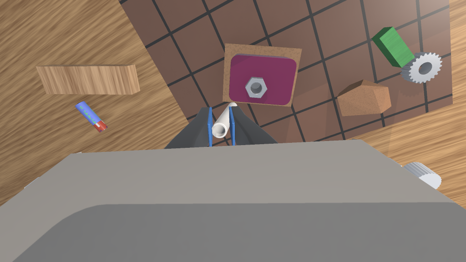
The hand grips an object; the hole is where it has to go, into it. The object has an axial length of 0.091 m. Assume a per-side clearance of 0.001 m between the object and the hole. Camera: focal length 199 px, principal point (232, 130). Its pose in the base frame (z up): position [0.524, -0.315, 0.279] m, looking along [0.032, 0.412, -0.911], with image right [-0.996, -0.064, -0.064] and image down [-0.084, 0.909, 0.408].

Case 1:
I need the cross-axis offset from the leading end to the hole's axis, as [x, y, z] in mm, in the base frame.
[-23.0, -18.3, 0.0]
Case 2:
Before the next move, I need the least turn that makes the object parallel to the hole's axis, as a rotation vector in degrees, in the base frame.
[-8, -2, 0]
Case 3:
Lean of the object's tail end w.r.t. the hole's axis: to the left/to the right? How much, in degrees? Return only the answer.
Left, 1.6°
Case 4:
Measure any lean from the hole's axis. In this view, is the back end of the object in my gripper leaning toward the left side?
Yes
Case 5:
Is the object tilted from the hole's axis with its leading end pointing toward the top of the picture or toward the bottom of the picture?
Down
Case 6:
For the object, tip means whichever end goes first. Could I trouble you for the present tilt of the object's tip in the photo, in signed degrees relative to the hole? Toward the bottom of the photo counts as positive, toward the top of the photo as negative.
+8.1°
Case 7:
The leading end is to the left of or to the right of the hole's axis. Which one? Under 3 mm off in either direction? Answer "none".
Left
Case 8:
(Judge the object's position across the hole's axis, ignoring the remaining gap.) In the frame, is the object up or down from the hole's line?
It's down from the line in the frame.
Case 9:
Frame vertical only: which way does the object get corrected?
Toward the top
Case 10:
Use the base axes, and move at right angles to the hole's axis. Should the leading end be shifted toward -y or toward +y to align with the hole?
-y
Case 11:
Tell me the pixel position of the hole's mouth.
(256, 88)
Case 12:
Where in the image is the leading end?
(232, 106)
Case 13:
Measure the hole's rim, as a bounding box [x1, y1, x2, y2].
[250, 82, 261, 93]
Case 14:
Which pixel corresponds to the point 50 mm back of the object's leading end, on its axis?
(227, 116)
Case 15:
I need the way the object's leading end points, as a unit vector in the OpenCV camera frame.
[0.09, -0.27, 0.96]
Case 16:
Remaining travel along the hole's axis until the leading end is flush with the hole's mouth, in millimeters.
Can't tell exactly from nearly end-on: roughly 0 to 19 mm. A side view would settle it.
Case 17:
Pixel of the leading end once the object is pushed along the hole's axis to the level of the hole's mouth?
(233, 103)
